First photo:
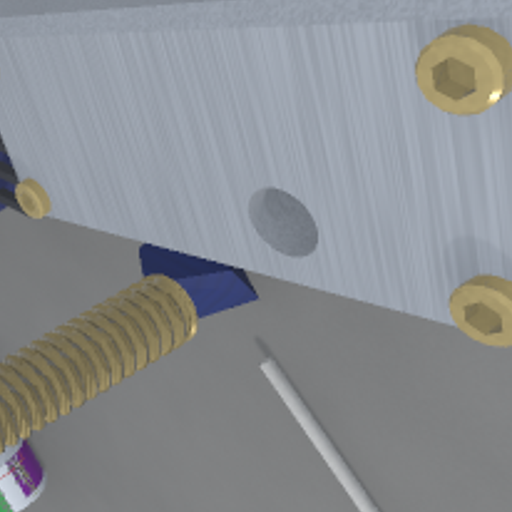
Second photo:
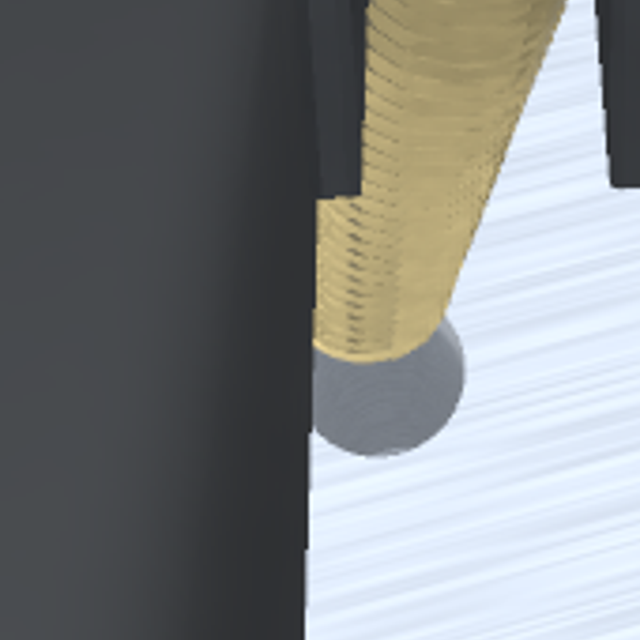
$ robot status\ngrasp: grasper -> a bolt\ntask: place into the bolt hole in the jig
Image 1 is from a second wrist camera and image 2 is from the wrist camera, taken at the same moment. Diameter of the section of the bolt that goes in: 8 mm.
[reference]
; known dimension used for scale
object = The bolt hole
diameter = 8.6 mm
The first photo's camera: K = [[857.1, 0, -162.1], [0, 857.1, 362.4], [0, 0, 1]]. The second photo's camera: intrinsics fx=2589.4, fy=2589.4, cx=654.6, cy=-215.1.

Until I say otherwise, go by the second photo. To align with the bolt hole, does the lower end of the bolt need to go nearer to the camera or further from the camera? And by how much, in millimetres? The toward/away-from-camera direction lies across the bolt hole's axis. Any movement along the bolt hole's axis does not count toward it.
0.2 mm further

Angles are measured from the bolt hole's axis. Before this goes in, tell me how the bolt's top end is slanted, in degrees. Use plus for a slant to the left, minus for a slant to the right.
-8°

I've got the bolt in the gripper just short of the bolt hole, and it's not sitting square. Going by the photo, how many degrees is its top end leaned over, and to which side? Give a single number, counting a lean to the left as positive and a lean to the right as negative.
-8°

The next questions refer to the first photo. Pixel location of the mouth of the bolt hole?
(282, 222)

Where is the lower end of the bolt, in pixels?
(170, 306)

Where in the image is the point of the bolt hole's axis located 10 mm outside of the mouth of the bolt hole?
(211, 275)

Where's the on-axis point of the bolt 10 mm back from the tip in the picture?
(93, 351)

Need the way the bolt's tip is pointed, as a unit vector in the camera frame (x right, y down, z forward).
[0.86, -0.46, 0.23]

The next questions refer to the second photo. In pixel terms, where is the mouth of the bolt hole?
(380, 371)

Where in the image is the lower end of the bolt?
(364, 280)

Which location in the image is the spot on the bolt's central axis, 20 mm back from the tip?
(410, 118)

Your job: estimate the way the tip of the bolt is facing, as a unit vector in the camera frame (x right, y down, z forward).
[-0.19, 0.47, 0.86]

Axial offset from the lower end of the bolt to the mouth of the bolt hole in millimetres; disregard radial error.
15.7 mm

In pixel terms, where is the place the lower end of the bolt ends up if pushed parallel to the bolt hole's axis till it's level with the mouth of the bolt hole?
(379, 374)

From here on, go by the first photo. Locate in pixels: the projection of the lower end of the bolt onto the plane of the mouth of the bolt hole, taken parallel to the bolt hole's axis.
(283, 223)

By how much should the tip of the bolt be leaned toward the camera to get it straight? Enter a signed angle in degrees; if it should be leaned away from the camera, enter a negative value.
6°
